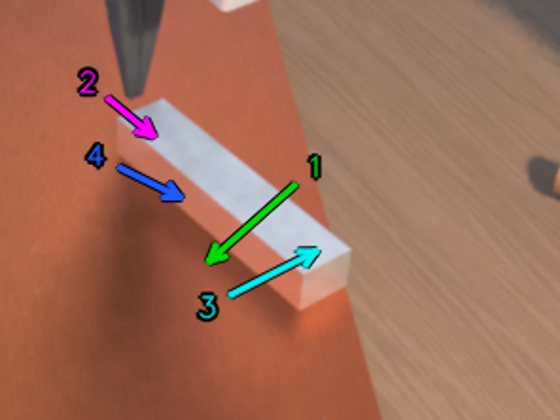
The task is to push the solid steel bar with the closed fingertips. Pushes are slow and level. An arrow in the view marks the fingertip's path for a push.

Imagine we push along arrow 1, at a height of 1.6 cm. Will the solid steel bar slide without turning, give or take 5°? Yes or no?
No
